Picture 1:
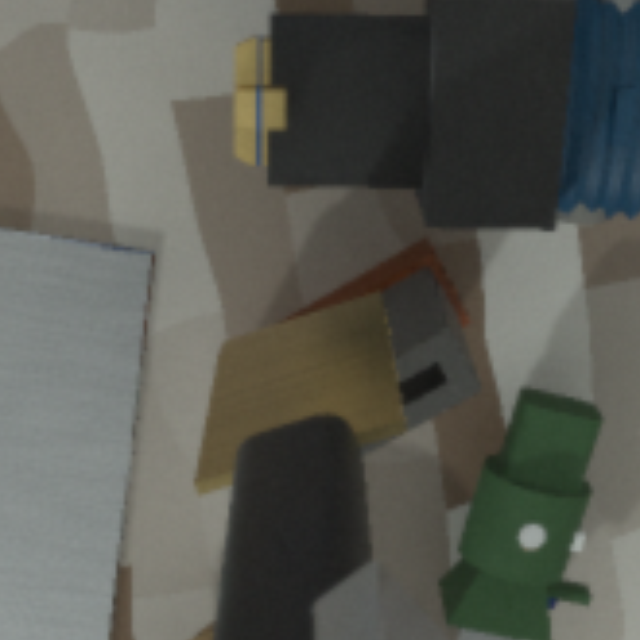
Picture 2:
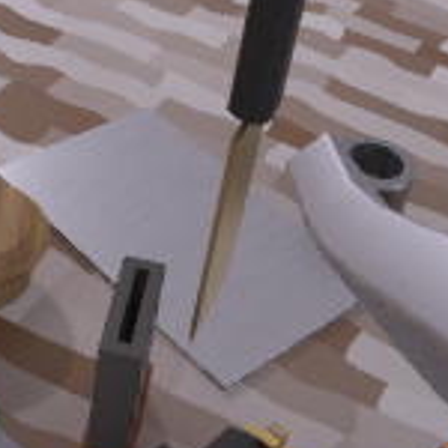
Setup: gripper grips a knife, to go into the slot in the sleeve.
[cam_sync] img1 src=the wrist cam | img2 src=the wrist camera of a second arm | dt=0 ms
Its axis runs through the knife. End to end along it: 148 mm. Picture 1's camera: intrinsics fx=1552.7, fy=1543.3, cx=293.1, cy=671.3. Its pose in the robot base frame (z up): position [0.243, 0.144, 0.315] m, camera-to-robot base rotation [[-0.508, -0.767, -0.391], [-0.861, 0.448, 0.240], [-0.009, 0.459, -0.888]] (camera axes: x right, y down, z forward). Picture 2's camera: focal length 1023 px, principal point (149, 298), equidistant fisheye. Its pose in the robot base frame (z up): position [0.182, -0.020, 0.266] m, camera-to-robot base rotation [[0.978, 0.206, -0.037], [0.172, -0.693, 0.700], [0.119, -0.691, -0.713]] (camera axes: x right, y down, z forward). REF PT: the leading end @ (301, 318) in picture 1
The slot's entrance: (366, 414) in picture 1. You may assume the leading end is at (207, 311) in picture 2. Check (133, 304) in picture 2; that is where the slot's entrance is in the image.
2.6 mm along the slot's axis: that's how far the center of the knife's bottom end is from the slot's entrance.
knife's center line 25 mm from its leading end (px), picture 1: (301, 361)
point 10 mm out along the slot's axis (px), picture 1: (368, 433)
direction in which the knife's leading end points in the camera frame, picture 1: [0.01, -0.46, 0.89]
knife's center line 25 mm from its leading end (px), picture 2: (222, 245)
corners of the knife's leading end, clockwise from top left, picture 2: (221, 280), (224, 281), (191, 343), (188, 342)
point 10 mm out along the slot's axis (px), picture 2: (137, 279)
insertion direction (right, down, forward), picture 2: [-0.12, 0.69, 0.71]
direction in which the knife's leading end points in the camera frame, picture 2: [-0.12, 0.69, 0.71]
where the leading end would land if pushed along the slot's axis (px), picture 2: (205, 317)
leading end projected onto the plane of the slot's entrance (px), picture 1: (301, 314)
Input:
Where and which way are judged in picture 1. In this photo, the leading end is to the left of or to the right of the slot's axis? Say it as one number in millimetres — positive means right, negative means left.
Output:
-10
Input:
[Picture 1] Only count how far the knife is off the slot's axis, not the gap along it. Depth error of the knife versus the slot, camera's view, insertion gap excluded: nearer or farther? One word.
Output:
nearer
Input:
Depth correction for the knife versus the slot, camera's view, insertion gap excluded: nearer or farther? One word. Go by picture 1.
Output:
farther
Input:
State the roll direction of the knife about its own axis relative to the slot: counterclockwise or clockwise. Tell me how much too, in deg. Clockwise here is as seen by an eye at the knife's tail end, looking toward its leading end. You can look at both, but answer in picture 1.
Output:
13° clockwise
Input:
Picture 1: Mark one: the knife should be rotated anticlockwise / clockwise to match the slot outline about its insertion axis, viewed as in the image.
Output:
anticlockwise
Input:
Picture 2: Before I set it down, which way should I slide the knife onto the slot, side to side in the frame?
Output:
Left
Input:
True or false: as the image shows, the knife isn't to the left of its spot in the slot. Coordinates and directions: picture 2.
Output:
True
